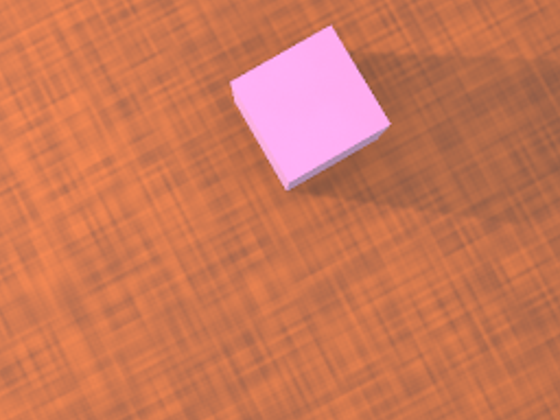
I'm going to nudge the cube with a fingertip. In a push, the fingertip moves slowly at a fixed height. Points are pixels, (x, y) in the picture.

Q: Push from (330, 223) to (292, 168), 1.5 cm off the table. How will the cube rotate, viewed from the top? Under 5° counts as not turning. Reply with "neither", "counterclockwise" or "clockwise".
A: clockwise
